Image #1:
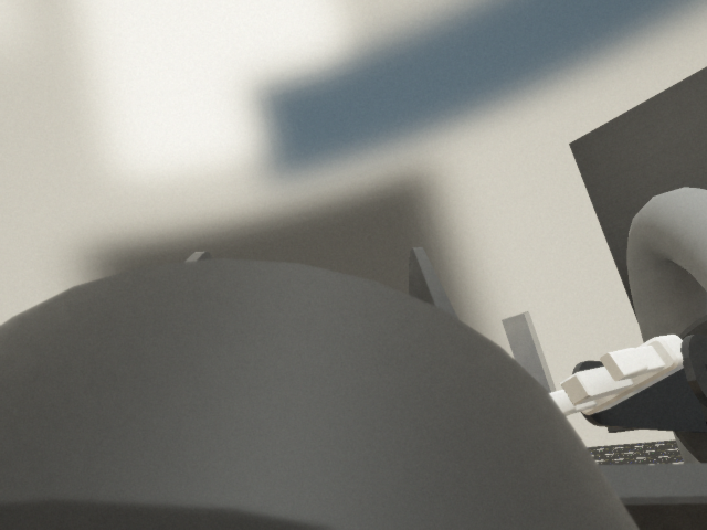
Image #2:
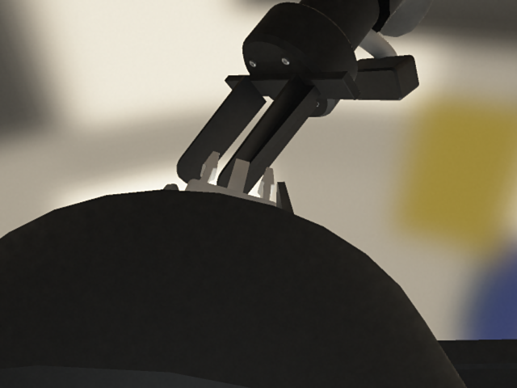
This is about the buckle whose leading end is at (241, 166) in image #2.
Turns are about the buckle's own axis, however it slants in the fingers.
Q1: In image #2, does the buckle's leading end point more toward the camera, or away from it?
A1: away

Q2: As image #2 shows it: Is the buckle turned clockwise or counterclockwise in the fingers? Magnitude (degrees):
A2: 17° clockwise

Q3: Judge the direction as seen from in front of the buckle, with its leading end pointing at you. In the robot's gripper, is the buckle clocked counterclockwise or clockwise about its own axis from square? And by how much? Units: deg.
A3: 17° counterclockwise

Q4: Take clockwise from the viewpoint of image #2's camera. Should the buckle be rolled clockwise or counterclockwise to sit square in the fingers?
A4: counterclockwise
